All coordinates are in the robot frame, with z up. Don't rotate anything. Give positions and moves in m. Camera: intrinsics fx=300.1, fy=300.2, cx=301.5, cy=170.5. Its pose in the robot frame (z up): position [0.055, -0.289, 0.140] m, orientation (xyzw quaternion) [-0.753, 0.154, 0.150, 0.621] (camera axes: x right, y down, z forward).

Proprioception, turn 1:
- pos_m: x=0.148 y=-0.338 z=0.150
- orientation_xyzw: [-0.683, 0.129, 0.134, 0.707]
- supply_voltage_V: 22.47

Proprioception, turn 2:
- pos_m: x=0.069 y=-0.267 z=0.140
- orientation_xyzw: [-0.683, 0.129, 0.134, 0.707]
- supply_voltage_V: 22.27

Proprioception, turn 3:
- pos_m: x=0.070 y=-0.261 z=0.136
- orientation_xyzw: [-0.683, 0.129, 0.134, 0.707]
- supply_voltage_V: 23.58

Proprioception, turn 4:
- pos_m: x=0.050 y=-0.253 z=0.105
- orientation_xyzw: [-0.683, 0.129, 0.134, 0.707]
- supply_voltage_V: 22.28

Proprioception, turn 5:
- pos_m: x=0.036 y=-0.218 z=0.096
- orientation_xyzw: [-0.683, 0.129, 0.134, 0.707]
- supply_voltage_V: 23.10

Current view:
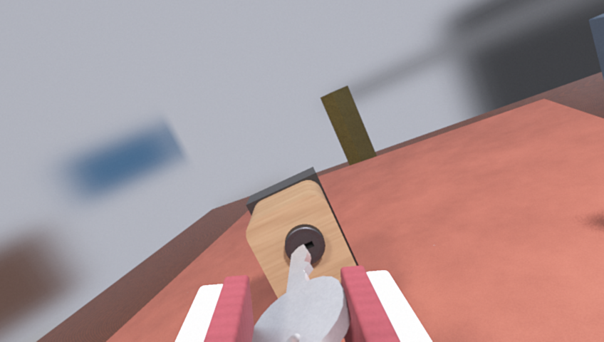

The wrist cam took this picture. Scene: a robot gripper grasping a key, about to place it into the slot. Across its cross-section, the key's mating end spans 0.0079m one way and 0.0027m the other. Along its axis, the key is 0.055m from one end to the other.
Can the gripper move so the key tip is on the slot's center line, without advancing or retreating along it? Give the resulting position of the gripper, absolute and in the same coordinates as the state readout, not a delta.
x=0.034 y=-0.218 z=0.086
